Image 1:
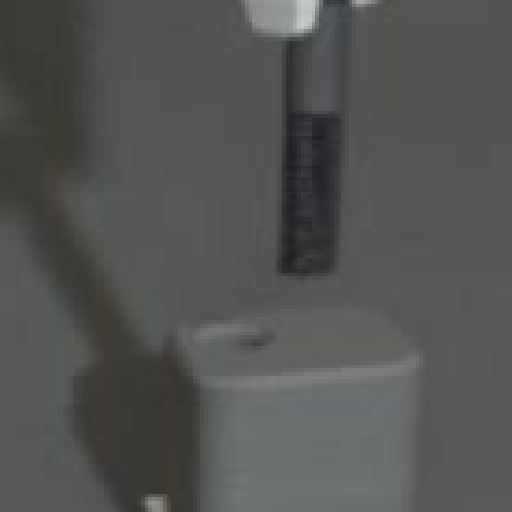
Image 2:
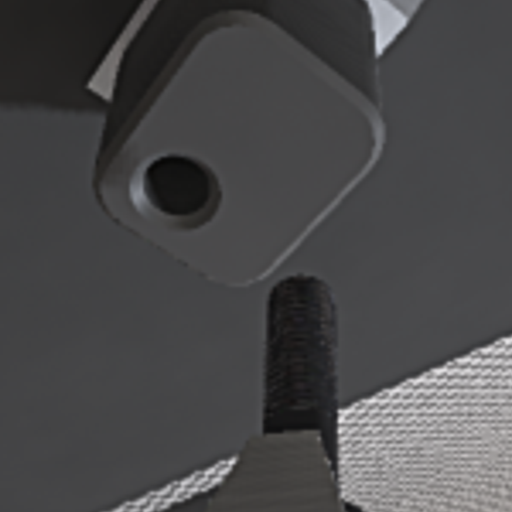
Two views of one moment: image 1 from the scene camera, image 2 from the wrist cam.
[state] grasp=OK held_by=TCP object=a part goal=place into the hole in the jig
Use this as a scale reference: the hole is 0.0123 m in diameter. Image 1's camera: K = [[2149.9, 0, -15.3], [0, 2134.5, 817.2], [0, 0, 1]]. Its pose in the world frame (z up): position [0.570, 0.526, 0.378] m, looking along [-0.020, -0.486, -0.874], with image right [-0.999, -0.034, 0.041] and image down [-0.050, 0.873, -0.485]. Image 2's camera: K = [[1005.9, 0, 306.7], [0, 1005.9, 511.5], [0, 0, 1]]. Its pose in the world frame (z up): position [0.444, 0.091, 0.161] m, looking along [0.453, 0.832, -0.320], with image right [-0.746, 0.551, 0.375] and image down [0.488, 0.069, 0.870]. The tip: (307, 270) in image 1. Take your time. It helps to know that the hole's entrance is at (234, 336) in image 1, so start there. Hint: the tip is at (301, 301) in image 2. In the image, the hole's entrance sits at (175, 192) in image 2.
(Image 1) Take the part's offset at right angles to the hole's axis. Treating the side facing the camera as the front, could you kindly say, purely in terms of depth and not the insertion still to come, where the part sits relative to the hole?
In front of it
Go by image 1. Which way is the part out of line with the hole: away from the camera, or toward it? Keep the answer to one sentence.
It is out of line toward the camera.
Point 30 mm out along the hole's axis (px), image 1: (238, 191)
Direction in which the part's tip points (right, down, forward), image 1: [0.04, 0.84, 0.54]
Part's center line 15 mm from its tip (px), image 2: (300, 360)
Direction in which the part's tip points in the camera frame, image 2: [0.00, -0.77, 0.63]
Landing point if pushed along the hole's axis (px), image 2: (301, 230)
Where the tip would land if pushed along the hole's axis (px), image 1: (302, 371)
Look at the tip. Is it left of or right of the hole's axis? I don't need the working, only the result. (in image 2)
Right
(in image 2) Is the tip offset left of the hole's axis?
No
